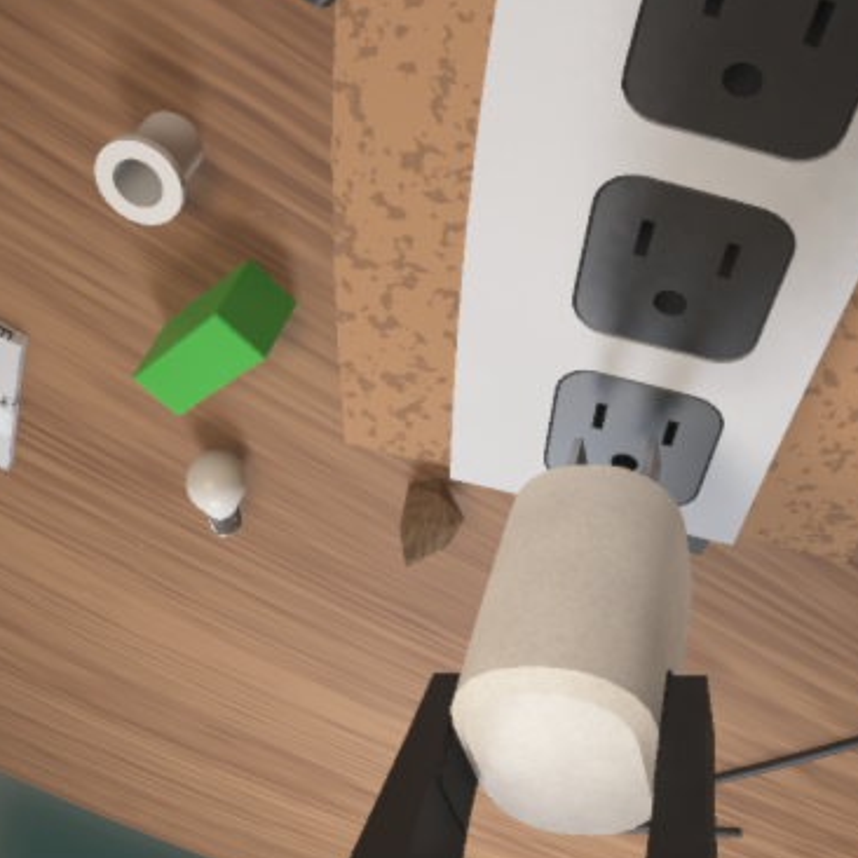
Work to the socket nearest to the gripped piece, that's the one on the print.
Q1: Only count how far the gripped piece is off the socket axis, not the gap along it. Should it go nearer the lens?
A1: No

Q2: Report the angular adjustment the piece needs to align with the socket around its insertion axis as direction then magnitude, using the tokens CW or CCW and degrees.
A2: CW 19

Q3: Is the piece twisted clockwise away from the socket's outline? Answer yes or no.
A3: No

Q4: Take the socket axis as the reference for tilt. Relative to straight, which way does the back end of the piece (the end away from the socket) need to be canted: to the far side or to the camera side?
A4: Far side

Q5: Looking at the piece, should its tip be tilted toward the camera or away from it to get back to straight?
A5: toward
